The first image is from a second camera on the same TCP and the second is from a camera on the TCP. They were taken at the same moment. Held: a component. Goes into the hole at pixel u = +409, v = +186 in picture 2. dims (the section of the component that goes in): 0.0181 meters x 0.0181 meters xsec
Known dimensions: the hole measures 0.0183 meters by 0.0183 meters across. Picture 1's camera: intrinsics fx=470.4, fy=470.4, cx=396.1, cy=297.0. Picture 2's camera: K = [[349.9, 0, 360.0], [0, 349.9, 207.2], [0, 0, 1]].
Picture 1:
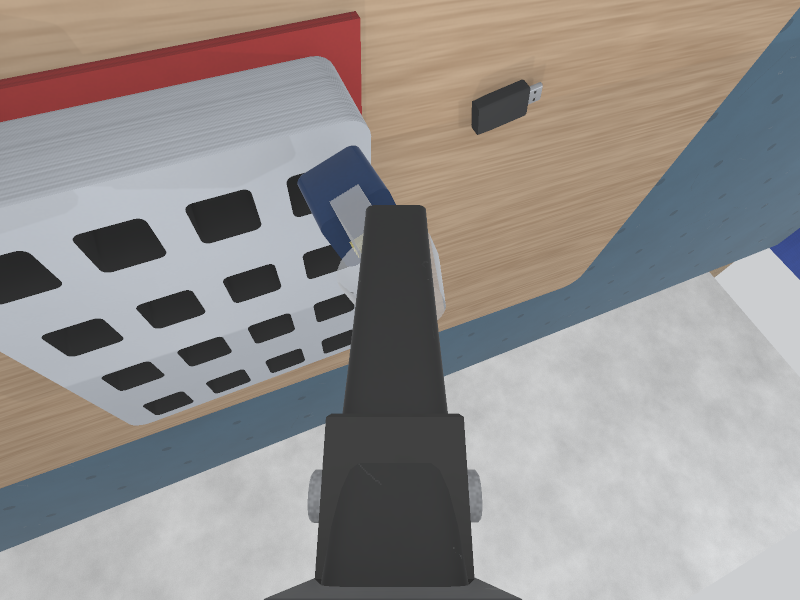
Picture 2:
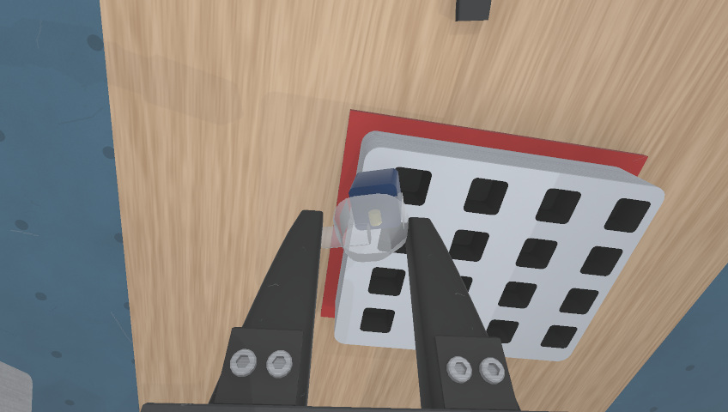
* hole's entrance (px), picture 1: (319, 191)
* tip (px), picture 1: (339, 183)
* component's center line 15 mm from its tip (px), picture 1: (360, 218)
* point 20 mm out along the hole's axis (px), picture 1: (341, 241)
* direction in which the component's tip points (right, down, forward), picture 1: [-0.41, -0.71, 0.57]
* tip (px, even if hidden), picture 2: (379, 189)
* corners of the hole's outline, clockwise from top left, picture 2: (394, 166), (433, 171), (423, 206), (386, 201)
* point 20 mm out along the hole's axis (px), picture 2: (417, 205)
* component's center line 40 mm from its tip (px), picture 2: (369, 233)
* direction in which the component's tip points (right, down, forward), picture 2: [0.13, -0.41, 0.90]
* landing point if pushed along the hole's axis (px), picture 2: (376, 177)
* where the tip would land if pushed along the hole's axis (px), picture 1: (322, 148)
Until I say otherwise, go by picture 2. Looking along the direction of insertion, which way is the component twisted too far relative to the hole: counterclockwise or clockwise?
counterclockwise
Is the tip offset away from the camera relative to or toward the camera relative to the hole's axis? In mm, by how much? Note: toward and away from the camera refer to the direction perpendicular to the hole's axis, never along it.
toward, 10 mm
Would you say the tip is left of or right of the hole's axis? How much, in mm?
left, 13 mm
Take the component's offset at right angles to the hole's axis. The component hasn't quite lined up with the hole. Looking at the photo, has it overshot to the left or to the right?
It has overshot to the left.
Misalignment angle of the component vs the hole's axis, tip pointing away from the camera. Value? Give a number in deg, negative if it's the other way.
+5.5
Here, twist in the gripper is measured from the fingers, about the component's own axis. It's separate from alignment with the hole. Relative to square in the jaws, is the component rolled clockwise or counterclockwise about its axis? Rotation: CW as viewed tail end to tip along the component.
counterclockwise
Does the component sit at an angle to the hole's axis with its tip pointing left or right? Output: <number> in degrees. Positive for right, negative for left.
+8.6
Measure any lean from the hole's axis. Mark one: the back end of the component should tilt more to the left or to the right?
right
